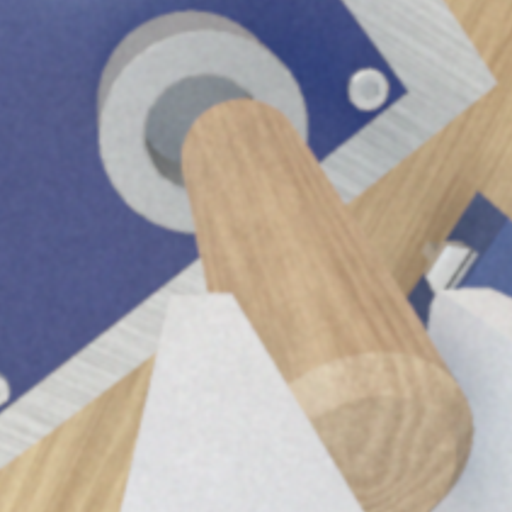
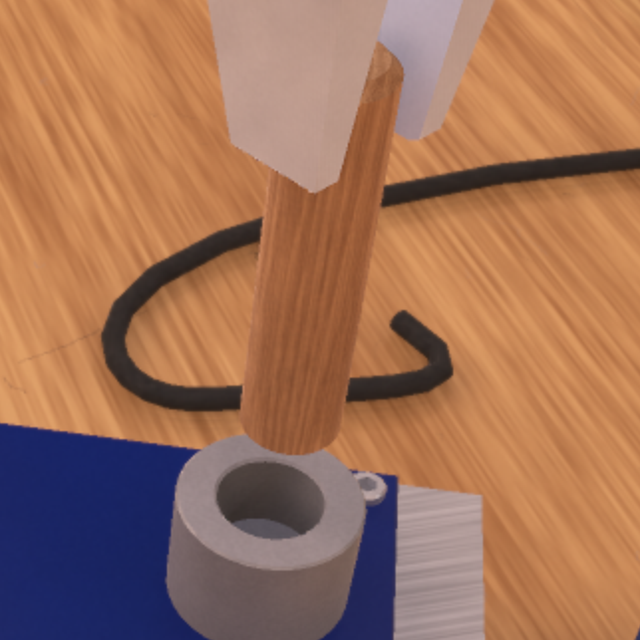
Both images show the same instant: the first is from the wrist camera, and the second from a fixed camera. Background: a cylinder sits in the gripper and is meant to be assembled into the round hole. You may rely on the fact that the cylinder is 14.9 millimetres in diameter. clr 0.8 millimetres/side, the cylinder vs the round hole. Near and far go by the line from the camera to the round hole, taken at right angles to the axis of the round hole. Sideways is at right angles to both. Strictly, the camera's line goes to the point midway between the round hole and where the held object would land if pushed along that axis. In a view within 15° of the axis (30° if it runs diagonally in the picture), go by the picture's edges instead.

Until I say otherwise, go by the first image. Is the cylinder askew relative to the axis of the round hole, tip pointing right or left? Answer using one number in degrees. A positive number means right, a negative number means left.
+2

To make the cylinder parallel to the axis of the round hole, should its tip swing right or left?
left
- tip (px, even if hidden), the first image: (240, 153)
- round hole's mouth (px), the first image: (205, 135)
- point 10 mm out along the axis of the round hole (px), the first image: (215, 157)
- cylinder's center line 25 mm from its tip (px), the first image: (272, 230)
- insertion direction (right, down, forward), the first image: [-0.06, -0.39, 0.92]
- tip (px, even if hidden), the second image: (289, 427)
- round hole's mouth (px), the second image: (271, 497)
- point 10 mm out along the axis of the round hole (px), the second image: (279, 449)
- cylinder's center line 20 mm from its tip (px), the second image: (304, 325)
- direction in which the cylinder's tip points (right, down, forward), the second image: [-0.03, 0.69, 0.73]
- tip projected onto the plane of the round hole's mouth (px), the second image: (279, 485)
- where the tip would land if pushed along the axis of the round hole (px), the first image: (226, 128)

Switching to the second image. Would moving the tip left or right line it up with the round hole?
left
